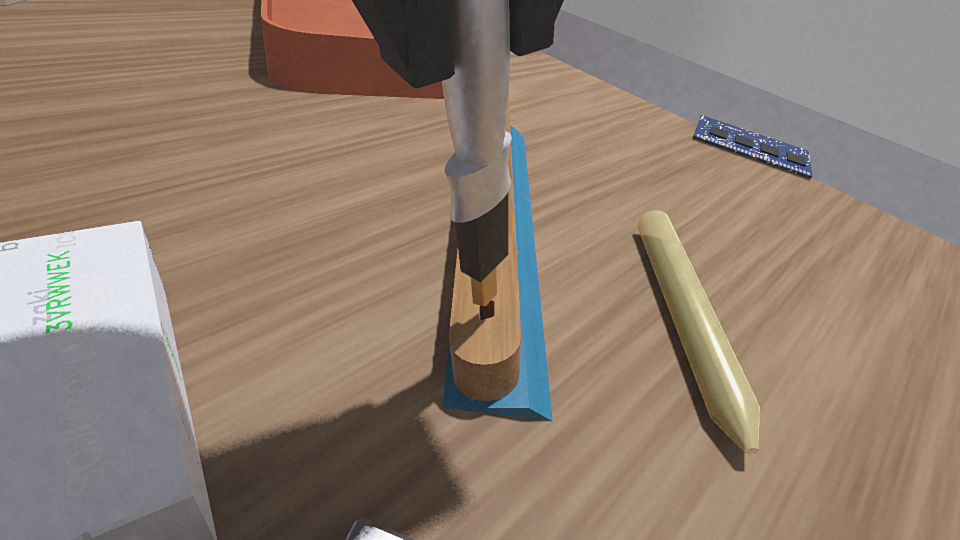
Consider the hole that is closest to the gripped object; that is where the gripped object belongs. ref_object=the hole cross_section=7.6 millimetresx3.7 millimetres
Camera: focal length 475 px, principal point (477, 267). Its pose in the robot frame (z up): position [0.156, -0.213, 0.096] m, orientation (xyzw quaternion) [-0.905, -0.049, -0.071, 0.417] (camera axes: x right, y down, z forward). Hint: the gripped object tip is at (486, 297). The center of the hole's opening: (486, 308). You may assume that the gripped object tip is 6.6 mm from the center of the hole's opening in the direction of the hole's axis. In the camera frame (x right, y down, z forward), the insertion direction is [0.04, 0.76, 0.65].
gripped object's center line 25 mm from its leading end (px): (482, 214)
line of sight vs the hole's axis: 45°
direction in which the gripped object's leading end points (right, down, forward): [0.05, 0.68, 0.74]
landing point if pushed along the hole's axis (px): (487, 317)
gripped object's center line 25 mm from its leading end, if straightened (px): (483, 204)
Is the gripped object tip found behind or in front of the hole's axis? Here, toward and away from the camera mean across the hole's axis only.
in front
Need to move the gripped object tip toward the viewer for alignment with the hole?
no
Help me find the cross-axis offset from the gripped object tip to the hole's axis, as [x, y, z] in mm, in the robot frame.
[-0.1, 2.9, 0.0]
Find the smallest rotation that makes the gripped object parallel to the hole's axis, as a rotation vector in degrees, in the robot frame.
[-7, 0, -1]
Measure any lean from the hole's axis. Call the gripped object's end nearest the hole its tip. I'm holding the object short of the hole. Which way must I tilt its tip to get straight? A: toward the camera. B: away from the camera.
A
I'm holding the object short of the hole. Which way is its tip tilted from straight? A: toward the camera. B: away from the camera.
B
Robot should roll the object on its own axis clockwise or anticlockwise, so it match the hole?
anticlockwise
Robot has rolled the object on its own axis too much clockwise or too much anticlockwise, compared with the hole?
clockwise
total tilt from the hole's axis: 7°
